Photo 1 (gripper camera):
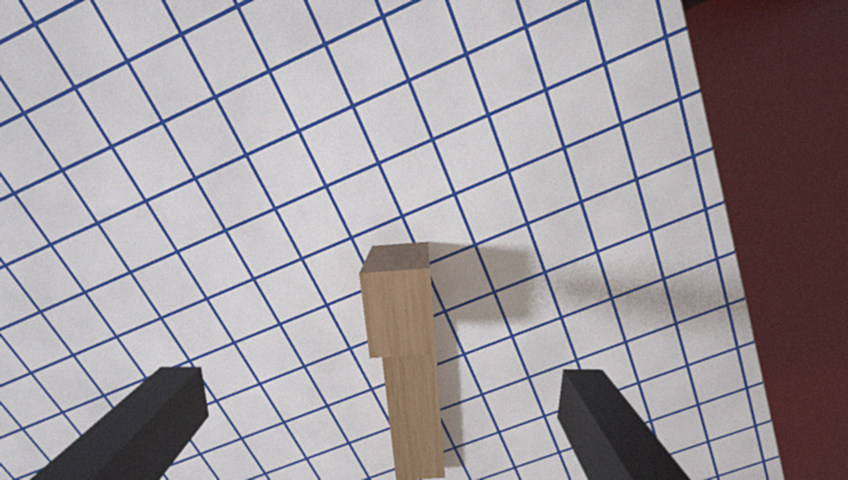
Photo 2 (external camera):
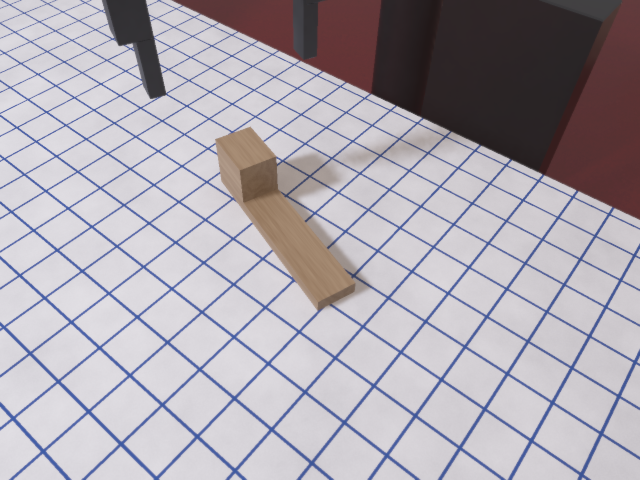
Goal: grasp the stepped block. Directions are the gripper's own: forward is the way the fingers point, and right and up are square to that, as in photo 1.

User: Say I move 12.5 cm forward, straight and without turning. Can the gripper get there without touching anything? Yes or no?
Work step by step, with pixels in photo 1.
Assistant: Path of the gripper's tip: [384, 390] to [403, 259]
Height above the table: 11.0 cm to -1.5 cm
After 11.2 cm, a finger hits the table at [492, 256].
Answer: No
